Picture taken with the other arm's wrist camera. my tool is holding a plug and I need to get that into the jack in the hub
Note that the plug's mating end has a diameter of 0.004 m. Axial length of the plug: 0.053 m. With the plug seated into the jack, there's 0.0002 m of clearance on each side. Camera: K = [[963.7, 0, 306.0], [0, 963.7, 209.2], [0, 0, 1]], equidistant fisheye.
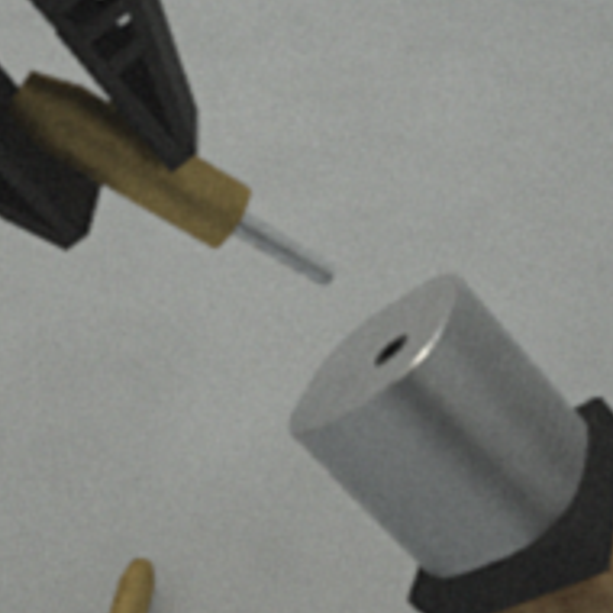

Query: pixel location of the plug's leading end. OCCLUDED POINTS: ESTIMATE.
[331, 276]
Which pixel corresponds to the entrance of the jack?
[390, 350]
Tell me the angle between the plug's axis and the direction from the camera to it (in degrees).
66°
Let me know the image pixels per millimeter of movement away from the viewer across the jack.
1.9
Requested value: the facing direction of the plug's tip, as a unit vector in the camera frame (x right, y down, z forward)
[0.80, 0.49, 0.35]
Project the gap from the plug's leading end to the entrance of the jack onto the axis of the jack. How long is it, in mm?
14.2 mm
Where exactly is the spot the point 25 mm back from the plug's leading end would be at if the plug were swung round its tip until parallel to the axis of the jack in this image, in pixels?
[217, 150]
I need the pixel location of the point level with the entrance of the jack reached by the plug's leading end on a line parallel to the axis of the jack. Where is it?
[392, 345]
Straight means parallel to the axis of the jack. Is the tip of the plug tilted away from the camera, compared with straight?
Yes
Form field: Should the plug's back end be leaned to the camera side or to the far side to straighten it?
The back end should be leaned 13° to the far side.
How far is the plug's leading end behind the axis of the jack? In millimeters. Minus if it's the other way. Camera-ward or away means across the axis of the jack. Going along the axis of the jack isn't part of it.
1.3
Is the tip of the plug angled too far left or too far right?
Too far right
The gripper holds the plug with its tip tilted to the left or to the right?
The tip is tilted to the right.
